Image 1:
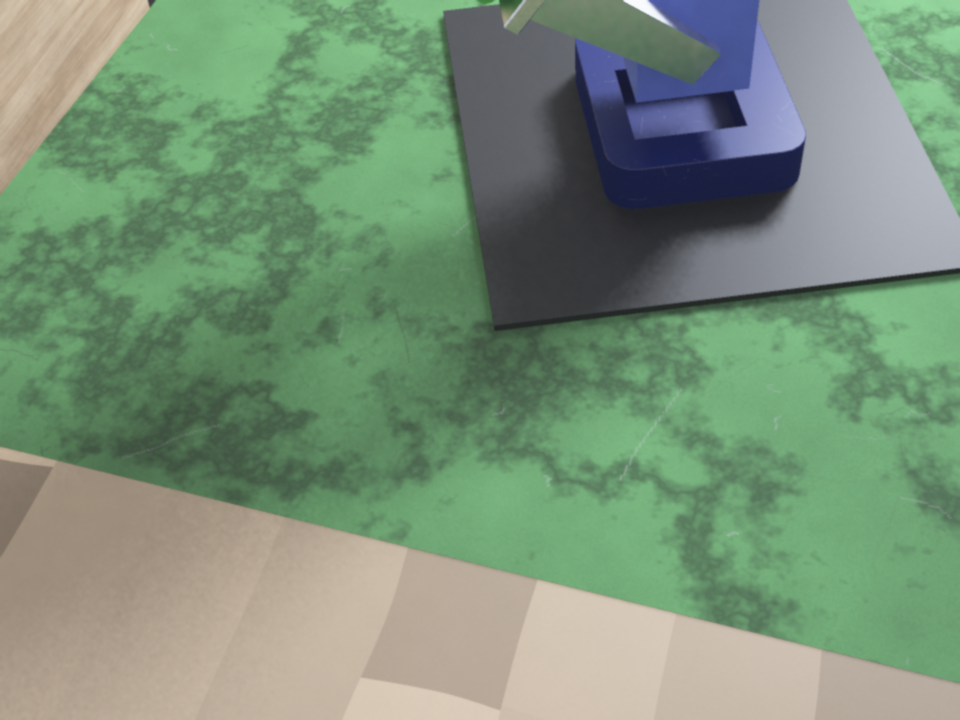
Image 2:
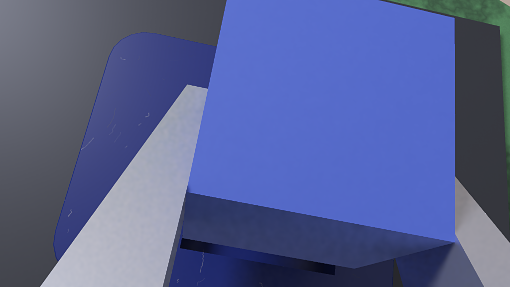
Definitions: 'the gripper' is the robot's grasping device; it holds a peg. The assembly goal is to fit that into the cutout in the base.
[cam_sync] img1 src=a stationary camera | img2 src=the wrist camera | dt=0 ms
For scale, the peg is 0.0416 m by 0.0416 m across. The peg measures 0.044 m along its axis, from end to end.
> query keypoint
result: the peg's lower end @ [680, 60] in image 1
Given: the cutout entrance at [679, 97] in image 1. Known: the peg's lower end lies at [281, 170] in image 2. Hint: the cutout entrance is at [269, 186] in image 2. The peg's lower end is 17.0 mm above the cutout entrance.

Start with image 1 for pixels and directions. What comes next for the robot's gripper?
It's lined up and straight, so slide it straight in.
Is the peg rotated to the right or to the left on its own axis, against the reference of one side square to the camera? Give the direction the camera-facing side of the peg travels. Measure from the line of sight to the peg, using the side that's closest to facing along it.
right
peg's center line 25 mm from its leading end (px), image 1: [684, 3]
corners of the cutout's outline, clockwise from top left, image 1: [614, 70], [721, 57], [747, 125], [634, 139]
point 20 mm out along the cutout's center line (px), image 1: [682, 54]
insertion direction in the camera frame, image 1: [0.06, 0.65, 0.76]
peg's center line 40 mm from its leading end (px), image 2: [329, 104]
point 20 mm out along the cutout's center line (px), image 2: [284, 165]
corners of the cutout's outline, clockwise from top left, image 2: [209, 104], [346, 132], [334, 275], [179, 248]
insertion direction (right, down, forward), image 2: [-0.15, 0.34, 0.93]
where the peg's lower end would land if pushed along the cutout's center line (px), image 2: [269, 187]
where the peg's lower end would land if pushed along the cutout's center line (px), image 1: [678, 97]
